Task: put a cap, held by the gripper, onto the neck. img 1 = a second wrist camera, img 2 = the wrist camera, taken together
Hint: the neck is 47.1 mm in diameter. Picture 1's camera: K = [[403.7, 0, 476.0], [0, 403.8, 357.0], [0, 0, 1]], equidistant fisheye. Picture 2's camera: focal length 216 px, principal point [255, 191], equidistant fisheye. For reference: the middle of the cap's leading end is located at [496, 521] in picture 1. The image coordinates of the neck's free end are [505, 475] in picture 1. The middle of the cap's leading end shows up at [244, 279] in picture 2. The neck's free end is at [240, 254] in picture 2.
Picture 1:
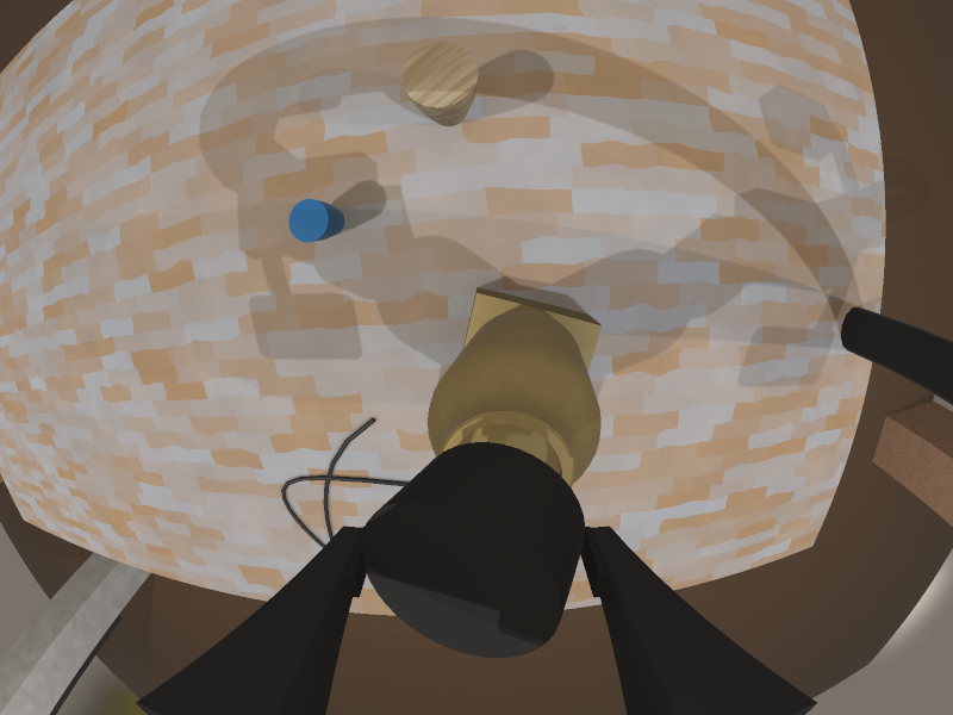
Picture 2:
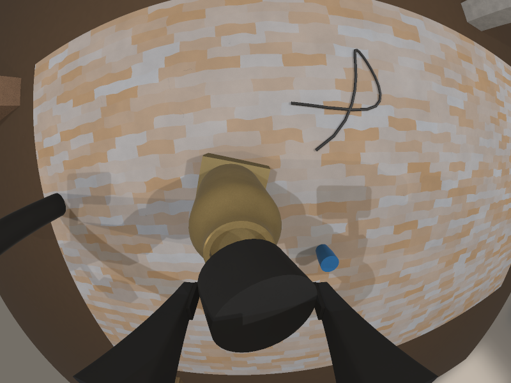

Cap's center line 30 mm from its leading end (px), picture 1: [452, 590]
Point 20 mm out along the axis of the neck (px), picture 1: [498, 509]
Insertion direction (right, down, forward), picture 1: [0.16, -0.26, 0.95]
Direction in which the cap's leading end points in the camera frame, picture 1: [0.38, -0.23, 0.90]
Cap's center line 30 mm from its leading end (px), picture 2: [268, 319]
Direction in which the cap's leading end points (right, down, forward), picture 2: [-0.38, -0.29, 0.88]
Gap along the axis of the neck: 25.2 mm
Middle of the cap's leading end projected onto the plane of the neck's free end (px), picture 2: [240, 254]
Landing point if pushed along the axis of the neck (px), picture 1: [505, 475]

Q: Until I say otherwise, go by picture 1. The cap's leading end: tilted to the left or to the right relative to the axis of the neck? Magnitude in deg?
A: Right, 13.3°

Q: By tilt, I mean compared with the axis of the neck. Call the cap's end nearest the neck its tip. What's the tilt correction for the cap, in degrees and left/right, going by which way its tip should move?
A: 13.3° left
